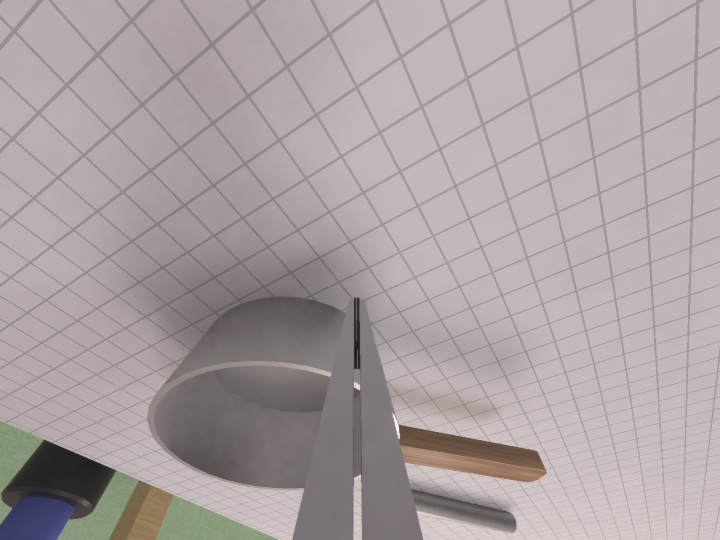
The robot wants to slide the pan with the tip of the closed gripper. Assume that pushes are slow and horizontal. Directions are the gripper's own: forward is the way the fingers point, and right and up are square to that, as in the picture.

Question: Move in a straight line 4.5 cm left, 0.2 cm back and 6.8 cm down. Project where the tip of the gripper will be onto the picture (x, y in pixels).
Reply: (279, 395)

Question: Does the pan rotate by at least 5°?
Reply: Yes.
